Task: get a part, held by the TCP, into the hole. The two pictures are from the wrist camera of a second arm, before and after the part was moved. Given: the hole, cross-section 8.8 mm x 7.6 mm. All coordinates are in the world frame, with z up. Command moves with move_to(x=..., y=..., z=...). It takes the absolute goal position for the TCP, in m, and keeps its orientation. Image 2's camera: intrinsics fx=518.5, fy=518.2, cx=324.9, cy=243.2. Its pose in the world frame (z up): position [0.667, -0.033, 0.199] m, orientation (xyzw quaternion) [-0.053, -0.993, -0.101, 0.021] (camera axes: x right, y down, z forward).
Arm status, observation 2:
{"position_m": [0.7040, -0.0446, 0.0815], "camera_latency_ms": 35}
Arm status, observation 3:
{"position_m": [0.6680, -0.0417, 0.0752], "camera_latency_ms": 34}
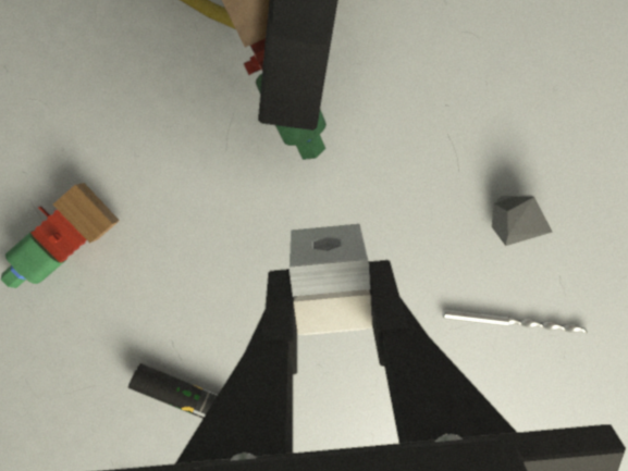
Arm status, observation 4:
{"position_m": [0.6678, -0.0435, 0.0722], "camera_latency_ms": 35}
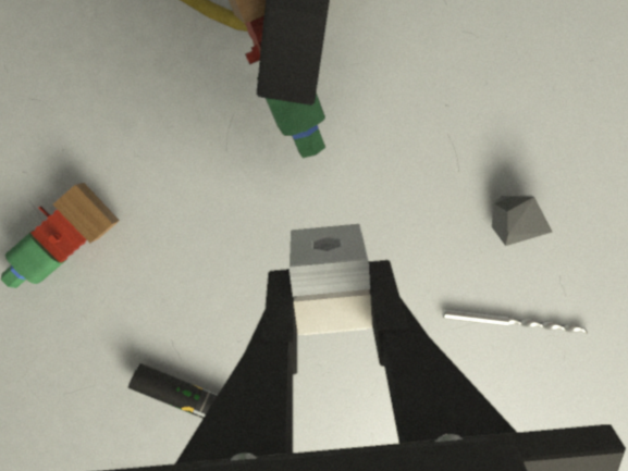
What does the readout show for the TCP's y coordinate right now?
-0.0435
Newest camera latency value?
35 ms
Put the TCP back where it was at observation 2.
move_to(x=0.7040, y=-0.0446, z=0.0815)
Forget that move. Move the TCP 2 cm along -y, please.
move_to(x=0.6678, y=-0.0635, z=0.0722)
